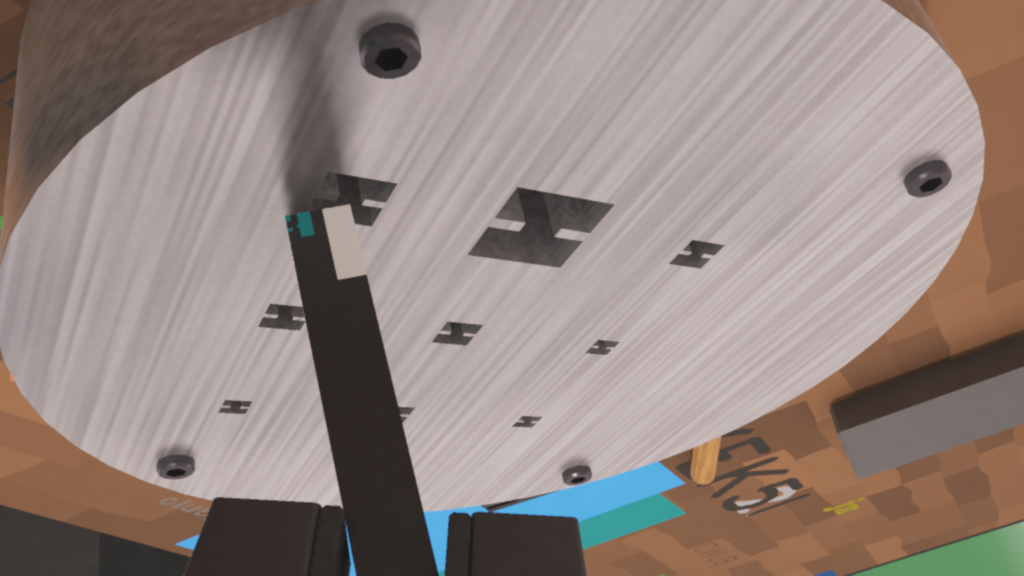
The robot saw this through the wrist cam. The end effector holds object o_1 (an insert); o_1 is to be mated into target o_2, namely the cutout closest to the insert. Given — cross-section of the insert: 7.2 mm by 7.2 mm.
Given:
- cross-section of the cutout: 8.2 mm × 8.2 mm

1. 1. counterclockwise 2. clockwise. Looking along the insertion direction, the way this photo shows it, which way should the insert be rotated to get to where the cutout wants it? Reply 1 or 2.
2

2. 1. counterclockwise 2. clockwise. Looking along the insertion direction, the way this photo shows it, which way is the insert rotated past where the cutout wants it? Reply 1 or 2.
1

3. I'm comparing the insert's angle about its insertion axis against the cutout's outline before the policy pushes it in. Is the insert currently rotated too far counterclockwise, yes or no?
Yes.

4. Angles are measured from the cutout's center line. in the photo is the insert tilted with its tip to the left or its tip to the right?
left

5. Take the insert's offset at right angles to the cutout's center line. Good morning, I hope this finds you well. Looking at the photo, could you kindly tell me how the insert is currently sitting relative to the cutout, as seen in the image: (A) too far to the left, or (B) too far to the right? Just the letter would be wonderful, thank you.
A

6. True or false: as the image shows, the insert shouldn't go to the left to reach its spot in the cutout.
True

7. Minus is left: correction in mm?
4 mm

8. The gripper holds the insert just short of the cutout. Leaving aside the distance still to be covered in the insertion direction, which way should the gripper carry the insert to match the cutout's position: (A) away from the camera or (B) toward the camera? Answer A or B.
B

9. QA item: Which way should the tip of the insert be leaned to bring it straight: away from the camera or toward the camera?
The tip should be leaned 2° away from the camera.

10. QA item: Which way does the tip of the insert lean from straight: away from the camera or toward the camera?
The tip leans 2° toward the camera.
